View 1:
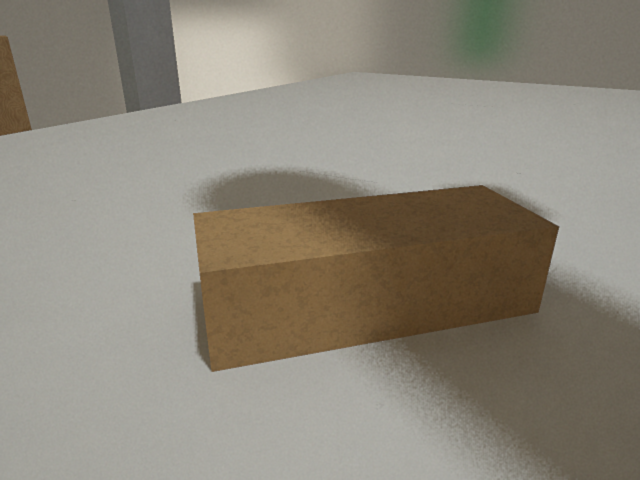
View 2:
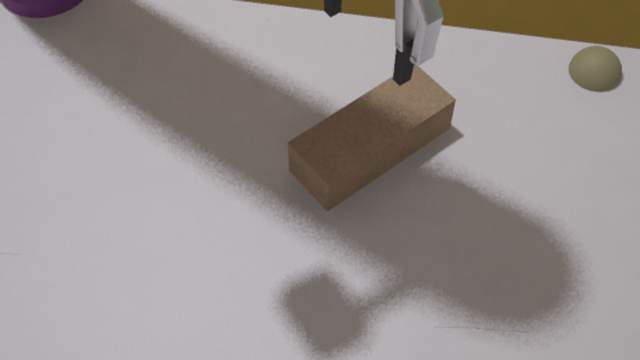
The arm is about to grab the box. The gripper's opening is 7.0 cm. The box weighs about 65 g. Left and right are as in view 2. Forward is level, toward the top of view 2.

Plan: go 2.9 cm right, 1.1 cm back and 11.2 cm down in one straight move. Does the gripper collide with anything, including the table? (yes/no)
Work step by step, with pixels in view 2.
Path of the gripper's tip: (366, 44) to (396, 150)
Height above the table: 13.5 cm to 2.4 cm
After 10.1 cm, a finger hits the box at (360, 112).
Answer: yes
